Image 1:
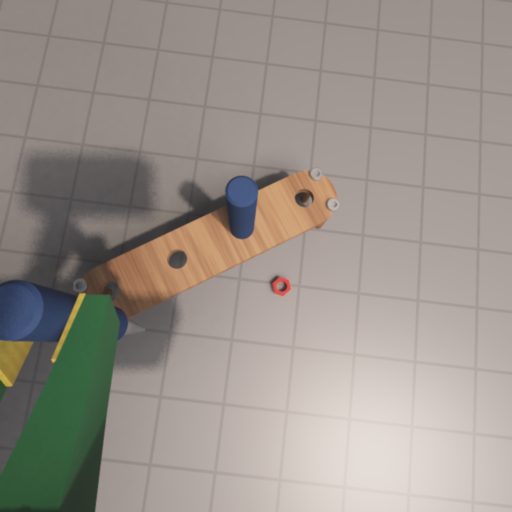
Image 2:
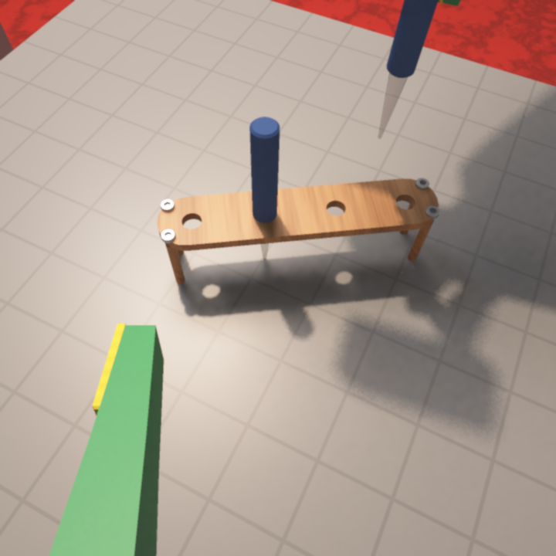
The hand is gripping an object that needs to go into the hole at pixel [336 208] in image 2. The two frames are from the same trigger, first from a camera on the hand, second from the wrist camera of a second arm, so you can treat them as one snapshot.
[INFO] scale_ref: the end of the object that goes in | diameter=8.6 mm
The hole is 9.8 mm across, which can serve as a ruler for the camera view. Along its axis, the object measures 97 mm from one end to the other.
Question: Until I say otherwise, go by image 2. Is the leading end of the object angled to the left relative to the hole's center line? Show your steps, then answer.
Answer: Leading end at [379, 137]
50 mm back along its center line: [406, 50]
If it were straight, that would be at [403, 45]
The difference has a component of 3.6 px to the right
At about 2.48 px/mm, that's 3.6 / 2.48 = 1.5 mm
Its back end leans asin(1.5 / 50) = 2° that way, so its leading end points to the left
So: yes
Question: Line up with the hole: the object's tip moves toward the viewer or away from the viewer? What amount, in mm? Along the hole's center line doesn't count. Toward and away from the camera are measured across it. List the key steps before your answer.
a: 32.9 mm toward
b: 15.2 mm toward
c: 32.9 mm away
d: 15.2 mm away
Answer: Image 2: leading end at [379, 137], hole at [336, 208]
Image 1: leading end at [143, 329], hole at [177, 259]
Let g be the gap along the axis, d the offset away from image 2's camera, and s the offset to the right in image 2
s ≈ 13.2 mm
In image 2 it looks 37.6 mm out along the axis: 0.64 g + 0.77 d - 0.03 s = 37.6
In image 1 it looks -12.4 mm out along the axis: 0.23 g - 0.76 d + 0.61 s = -12.4
Solving: g = 19.8 mm, d = 32.9 mm
So: a
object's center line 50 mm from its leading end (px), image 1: [99, 322]
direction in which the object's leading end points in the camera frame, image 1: [0.00, 0.22, 0.98]
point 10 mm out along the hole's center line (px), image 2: [338, 195]
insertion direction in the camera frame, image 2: [-0.02, 0.52, 0.86]
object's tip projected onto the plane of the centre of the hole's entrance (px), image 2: [372, 165]
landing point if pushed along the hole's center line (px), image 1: [153, 329]
